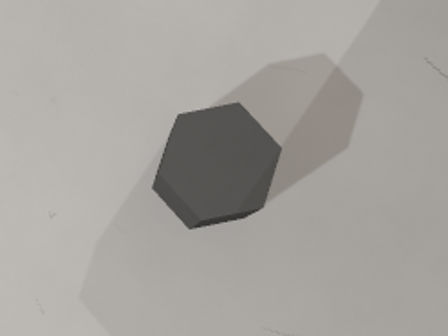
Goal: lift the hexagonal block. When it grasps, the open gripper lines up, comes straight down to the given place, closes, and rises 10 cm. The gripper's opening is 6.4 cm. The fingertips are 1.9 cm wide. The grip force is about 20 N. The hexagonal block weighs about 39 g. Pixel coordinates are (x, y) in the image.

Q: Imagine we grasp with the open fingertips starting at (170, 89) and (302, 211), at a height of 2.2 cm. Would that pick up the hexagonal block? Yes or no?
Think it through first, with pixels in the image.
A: Way in: clear.
The fingers overlap it by 1.5 cm from their tips.
Width at the pads: 4.0 cm
Once gripped, the pads press on it about 10° from head-on.
Weight: about 39 g
Center of mass: (212, 169), 1.1 cm horizontally from the middle of where it's gripped
The pads can hold that.
Answer: Yes
